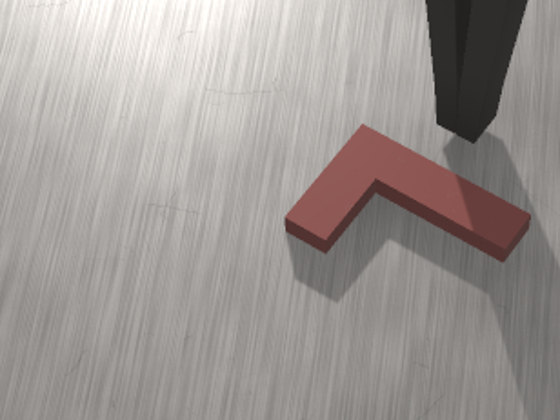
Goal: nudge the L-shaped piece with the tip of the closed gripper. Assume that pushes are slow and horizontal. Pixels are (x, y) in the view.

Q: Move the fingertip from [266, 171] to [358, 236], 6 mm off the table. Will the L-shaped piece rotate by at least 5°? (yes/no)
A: yes
